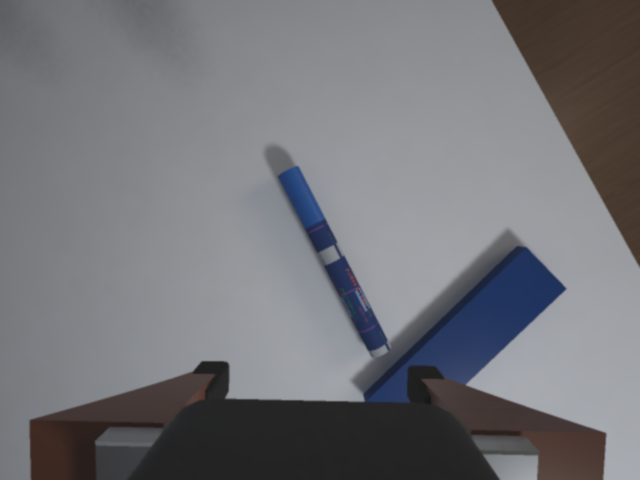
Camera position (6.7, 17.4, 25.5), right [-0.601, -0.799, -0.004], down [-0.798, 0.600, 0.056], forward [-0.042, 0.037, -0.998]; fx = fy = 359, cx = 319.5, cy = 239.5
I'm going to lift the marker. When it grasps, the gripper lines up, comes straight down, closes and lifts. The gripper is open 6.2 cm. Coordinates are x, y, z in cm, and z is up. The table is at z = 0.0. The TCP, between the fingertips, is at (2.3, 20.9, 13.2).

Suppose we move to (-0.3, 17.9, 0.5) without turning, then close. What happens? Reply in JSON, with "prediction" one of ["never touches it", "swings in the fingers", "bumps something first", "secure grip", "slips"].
{"prediction": "secure grip"}

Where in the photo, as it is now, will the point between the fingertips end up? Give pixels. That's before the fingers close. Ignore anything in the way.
(376, 304)

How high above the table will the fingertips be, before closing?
0.5 cm

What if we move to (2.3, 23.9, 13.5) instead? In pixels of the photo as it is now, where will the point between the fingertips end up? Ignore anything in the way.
(246, 435)

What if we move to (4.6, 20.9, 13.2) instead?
(279, 328)
